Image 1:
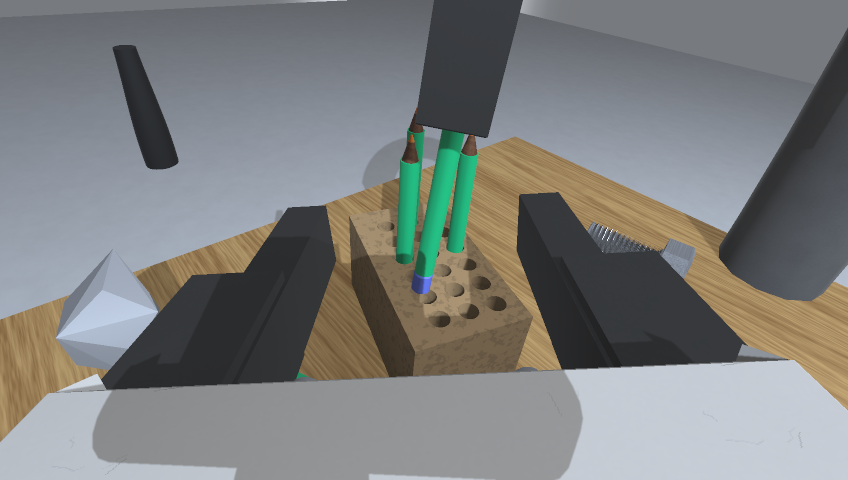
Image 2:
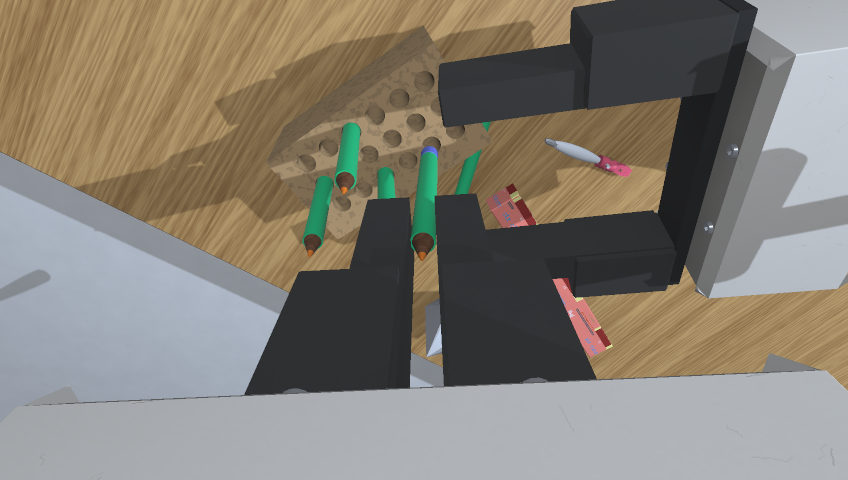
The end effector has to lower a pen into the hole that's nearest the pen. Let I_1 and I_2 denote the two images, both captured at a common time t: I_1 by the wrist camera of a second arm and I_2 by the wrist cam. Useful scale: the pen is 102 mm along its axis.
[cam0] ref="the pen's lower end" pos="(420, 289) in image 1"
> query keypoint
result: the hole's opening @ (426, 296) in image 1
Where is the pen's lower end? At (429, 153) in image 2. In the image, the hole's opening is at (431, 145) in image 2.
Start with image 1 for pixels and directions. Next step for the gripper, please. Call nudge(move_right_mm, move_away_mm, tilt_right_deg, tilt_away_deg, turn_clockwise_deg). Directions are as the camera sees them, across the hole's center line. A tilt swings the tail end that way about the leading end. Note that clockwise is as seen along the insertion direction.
nudge(3.2, -1.6, -5, -6, 0)
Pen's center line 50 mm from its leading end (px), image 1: (441, 188)
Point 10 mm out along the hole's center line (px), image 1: (428, 280)
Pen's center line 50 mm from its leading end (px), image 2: (426, 193)
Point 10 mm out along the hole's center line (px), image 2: (433, 153)
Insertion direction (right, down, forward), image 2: [-0.09, -0.54, 0.84]
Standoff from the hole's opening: 2 mm
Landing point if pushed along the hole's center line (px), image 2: (428, 152)
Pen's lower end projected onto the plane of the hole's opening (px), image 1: (419, 293)
